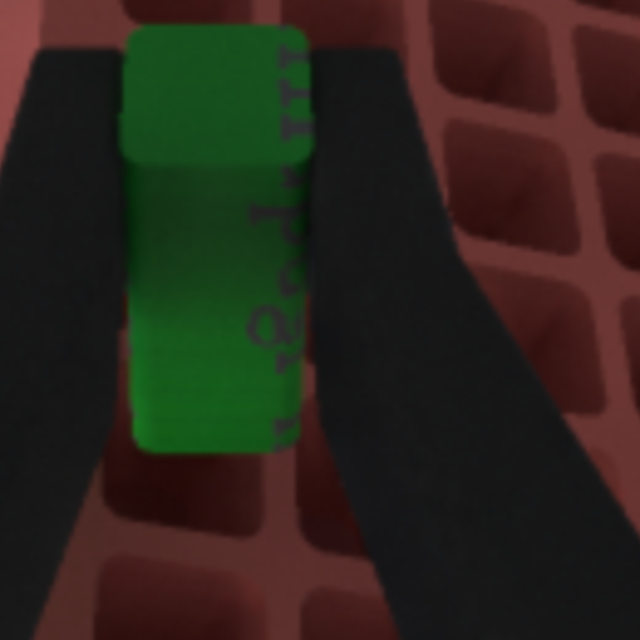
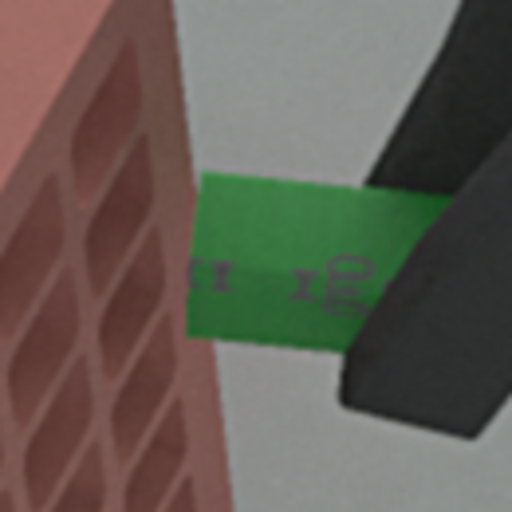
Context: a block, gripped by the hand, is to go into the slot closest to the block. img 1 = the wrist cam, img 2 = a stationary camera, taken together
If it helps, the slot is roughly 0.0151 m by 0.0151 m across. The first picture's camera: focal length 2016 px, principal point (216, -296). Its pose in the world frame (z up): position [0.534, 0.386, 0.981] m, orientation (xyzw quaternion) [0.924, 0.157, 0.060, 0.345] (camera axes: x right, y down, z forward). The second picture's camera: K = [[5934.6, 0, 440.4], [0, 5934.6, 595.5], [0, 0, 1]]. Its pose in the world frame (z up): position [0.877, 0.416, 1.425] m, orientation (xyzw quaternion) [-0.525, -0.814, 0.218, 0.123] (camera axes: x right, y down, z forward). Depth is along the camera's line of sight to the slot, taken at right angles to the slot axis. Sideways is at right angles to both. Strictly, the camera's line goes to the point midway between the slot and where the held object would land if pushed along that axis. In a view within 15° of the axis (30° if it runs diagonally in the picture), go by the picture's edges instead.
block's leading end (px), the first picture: (216, 379)
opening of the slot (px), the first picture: (184, 447)
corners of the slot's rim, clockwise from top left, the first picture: (106, 355), (262, 384), (265, 543), (99, 515)
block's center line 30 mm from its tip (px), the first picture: (216, 146)
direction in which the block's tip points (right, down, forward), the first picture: [0.00, 0.80, 0.60]
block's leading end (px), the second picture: (193, 254)
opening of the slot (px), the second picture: (119, 217)
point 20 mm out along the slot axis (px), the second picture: (288, 281)
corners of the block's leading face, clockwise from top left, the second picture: (202, 162), (200, 233), (185, 345), (186, 275)
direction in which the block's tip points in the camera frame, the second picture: [-0.99, -0.11, 0.00]
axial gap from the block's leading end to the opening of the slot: 8.7 mm
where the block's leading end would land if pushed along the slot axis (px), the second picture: (121, 226)
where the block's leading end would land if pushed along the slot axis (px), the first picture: (184, 428)
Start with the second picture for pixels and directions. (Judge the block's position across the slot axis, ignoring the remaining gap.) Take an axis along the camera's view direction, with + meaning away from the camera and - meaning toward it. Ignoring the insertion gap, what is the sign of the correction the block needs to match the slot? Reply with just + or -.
-
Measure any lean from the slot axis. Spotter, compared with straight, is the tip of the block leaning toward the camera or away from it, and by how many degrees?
Toward the camera, 13°
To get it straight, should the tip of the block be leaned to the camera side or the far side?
Lean it 13° to the far side.
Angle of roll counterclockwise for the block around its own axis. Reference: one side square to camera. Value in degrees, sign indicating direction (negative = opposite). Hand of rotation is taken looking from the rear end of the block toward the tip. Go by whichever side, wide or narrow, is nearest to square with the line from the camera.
-32
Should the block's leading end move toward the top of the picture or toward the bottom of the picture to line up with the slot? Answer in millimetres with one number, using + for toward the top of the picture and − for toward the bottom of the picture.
0.9
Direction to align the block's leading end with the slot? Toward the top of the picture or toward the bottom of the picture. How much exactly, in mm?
up, 0.9 mm
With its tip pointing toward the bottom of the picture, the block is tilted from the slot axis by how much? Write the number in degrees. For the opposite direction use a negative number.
15
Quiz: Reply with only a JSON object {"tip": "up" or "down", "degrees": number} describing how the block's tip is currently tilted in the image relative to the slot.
{"tip": "down", "degrees": 15}
